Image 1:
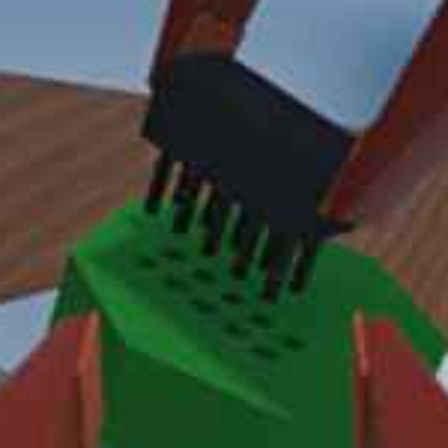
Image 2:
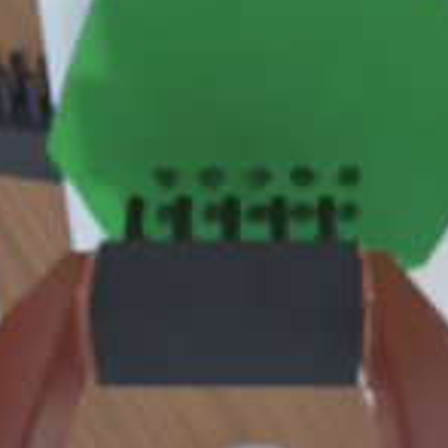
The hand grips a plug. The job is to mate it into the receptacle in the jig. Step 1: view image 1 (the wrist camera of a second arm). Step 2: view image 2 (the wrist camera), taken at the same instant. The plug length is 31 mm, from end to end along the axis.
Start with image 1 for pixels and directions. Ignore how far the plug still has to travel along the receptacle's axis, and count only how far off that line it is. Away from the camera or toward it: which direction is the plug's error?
Away from the camera.
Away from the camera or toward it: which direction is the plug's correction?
Toward the camera.
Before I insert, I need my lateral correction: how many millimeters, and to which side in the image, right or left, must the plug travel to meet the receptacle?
2.7 mm, right
